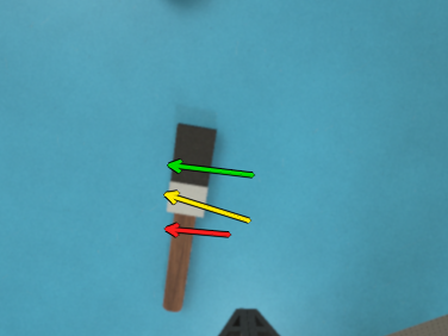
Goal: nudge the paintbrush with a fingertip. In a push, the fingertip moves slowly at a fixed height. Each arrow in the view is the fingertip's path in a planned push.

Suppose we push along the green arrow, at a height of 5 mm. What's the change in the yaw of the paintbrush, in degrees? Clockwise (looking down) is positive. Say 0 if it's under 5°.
-24
